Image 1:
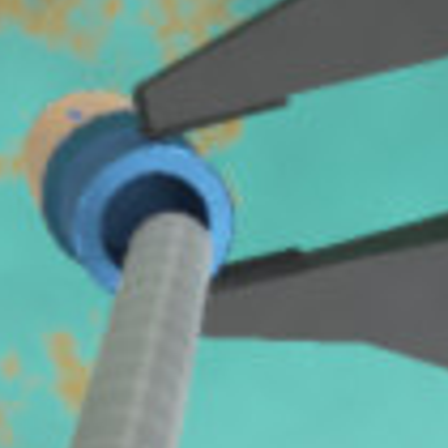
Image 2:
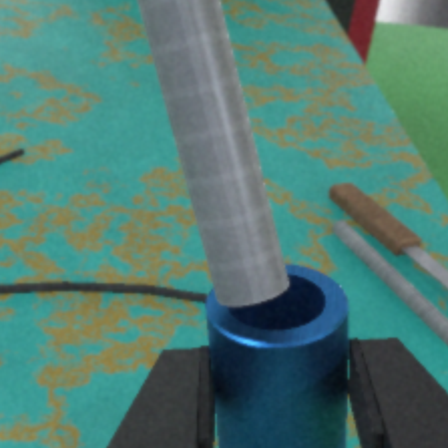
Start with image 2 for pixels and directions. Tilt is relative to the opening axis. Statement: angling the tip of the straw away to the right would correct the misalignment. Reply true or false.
false
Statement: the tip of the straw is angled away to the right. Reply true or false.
true
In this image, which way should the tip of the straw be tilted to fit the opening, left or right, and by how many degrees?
Left, 11 degrees
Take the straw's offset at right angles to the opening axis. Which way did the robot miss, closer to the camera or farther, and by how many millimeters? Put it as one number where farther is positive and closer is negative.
-1.3 mm
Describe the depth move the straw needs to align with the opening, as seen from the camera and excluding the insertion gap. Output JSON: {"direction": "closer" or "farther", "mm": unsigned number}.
{"direction": "farther", "mm": 1.3}
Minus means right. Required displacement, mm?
-3.3 mm
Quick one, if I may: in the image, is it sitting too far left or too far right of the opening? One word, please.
left
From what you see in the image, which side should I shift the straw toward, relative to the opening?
The right
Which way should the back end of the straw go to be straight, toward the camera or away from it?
Toward the camera, by 15°.
